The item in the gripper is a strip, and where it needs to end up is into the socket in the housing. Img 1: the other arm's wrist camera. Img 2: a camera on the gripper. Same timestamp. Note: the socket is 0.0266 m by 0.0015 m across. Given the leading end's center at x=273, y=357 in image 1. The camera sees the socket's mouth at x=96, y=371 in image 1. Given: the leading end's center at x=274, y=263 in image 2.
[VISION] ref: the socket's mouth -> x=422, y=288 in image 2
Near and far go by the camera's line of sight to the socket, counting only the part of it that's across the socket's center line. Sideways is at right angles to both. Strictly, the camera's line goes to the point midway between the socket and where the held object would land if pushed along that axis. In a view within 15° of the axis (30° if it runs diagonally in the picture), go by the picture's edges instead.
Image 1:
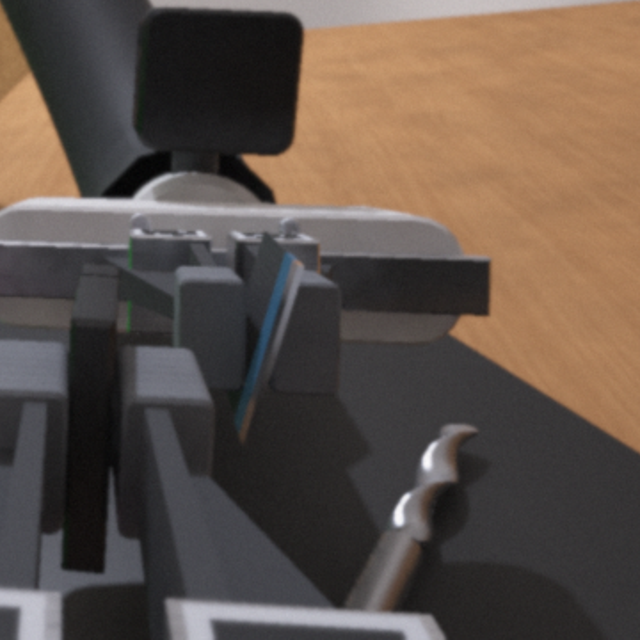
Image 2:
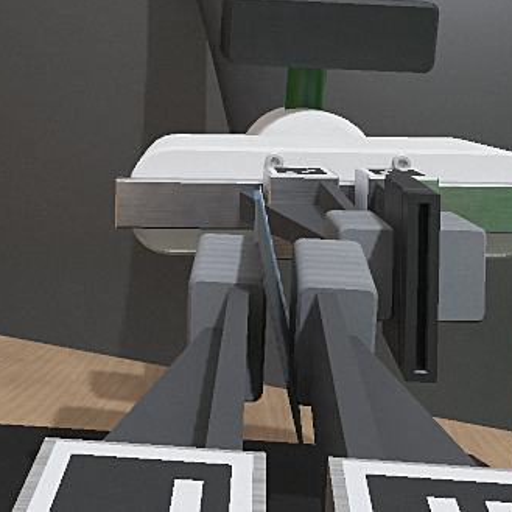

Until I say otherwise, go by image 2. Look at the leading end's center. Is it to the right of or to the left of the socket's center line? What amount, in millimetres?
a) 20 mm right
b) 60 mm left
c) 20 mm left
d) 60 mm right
c

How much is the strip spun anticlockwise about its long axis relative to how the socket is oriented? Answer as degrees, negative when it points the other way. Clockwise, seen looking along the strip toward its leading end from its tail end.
13.1

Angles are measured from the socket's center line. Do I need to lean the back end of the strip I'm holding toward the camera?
Yes.

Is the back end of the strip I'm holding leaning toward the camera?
No.

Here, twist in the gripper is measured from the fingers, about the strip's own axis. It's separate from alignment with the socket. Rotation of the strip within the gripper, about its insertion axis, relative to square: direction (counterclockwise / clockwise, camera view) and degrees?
counterclockwise, 14.5°

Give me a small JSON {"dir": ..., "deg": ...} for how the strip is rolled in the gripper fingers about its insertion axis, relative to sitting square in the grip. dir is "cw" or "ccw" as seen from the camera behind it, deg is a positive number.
{"dir": "ccw", "deg": 14.5}

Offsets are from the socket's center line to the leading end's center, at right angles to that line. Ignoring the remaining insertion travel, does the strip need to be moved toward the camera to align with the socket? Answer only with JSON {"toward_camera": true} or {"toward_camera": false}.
{"toward_camera": false}

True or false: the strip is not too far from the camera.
True
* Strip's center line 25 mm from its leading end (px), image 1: x=249, y=313
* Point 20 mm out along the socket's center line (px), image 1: x=101, y=325
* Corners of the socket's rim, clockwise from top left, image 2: x=419, y=204, x=428, y=204, x=425, y=371, x=416, y=371
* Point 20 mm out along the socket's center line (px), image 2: x=453, y=328
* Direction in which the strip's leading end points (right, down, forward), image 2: [0.06, -0.09, 0.99]
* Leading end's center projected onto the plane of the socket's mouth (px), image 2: x=274, y=261
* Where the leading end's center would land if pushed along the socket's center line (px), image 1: x=274, y=359
